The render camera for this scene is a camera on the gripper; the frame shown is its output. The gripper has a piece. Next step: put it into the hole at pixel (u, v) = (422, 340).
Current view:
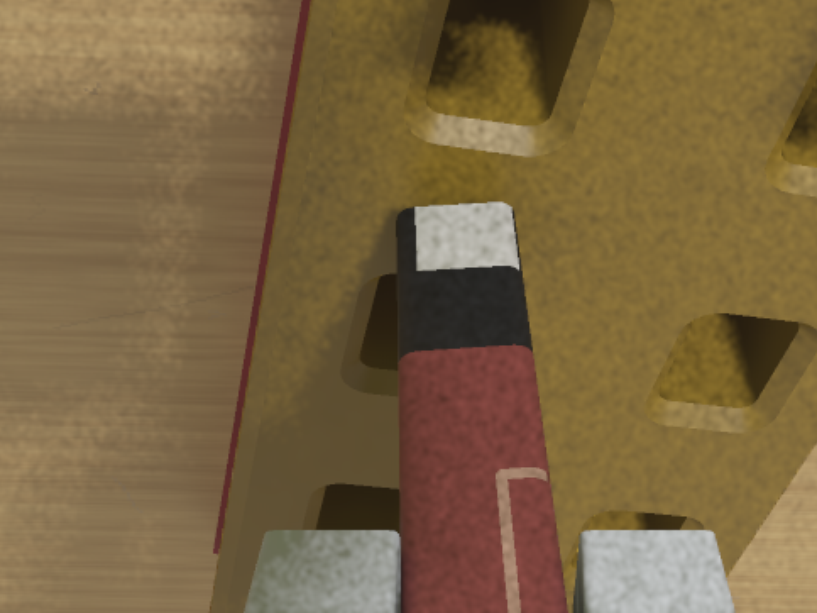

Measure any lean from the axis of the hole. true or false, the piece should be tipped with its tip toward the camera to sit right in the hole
true
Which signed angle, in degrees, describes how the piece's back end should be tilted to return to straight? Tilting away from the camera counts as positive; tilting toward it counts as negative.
+5.7°
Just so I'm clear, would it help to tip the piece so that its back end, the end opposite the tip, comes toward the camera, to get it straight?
No
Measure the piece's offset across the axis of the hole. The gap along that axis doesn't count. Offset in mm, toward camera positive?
14.5 mm
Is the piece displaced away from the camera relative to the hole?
No
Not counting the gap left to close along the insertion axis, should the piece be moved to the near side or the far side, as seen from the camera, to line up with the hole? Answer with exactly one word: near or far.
far
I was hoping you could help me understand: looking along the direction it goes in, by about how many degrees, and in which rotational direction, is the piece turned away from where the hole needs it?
12.3° counterclockwise
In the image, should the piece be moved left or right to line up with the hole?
Left
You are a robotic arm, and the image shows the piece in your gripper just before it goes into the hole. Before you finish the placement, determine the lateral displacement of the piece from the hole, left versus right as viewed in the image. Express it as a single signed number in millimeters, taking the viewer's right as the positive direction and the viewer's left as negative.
+2.9 mm
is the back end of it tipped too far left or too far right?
right
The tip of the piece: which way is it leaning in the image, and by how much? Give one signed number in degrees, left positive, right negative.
3.0°
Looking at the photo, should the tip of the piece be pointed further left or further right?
It should be pointed further right.
